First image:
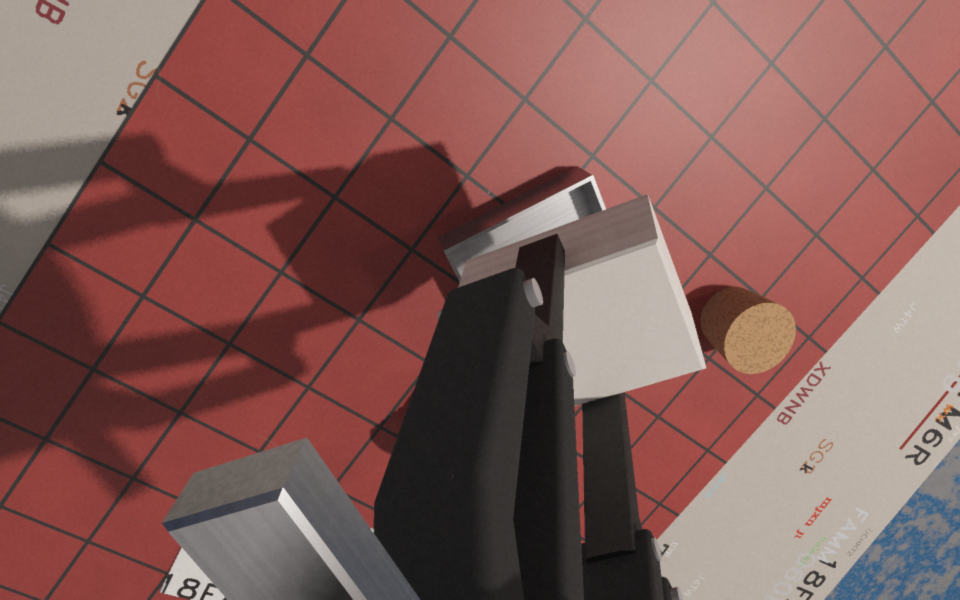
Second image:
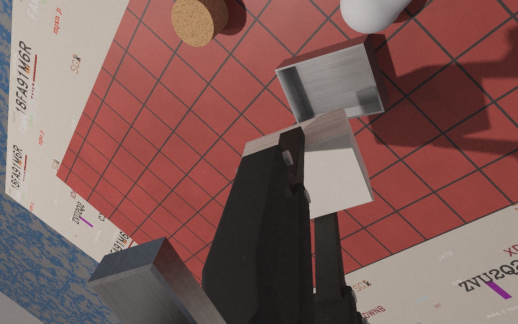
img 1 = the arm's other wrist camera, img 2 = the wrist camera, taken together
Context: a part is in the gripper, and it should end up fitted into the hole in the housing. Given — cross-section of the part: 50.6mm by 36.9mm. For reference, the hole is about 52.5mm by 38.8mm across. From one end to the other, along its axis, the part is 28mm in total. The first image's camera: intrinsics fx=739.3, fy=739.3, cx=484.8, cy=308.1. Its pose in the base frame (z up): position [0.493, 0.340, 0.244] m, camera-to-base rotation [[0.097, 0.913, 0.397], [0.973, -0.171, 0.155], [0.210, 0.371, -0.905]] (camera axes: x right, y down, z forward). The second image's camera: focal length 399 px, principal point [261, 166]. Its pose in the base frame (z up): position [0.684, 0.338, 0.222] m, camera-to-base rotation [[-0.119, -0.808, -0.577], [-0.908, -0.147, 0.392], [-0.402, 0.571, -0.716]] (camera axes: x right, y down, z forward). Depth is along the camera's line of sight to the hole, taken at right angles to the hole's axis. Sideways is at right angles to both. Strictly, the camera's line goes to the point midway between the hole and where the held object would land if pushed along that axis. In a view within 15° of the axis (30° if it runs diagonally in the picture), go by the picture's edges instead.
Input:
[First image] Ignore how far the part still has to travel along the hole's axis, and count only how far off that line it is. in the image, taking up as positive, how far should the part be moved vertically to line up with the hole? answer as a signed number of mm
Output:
-11.6 mm

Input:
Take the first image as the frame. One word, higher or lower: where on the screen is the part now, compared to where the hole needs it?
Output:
higher

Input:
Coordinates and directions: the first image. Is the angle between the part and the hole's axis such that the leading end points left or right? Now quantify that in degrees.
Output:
right, 18°

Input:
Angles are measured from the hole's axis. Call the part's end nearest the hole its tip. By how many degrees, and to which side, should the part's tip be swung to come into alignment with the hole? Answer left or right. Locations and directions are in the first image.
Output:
18 degrees, left

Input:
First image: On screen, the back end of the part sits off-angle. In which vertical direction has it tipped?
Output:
Down

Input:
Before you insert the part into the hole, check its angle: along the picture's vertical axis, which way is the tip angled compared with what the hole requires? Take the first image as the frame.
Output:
Up

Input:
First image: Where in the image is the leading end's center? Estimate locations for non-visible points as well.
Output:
[578, 285]

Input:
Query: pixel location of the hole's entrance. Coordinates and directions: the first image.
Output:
[541, 265]

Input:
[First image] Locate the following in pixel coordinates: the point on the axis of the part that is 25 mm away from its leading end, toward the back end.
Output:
[579, 333]

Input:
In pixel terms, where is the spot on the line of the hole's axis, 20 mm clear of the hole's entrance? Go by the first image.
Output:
[559, 285]

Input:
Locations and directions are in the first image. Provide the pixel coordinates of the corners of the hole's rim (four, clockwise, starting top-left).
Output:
[448, 252], [590, 180], [628, 277], [495, 345]

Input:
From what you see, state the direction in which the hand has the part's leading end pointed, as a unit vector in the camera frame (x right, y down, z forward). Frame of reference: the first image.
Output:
[0.10, -0.50, 0.86]

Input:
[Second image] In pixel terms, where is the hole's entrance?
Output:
[328, 90]

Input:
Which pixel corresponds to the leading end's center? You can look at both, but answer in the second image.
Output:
[306, 155]

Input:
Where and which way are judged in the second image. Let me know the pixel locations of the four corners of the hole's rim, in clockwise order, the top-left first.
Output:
[277, 71], [361, 45], [382, 110], [300, 126]

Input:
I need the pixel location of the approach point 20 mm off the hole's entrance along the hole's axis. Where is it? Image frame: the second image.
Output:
[317, 106]

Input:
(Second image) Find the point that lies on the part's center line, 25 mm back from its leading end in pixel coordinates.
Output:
[306, 182]

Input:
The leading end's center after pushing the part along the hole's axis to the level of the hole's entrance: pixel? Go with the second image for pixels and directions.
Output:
[334, 109]

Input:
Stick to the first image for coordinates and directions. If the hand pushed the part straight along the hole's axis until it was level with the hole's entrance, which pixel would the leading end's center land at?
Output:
[529, 233]

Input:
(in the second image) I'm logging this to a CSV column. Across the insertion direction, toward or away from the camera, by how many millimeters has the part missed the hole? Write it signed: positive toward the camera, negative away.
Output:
-8.8

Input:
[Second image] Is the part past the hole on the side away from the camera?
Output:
Yes

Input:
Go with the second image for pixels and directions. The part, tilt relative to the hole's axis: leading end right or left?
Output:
left

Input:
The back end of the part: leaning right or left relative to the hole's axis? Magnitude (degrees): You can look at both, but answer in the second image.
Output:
right, 13°
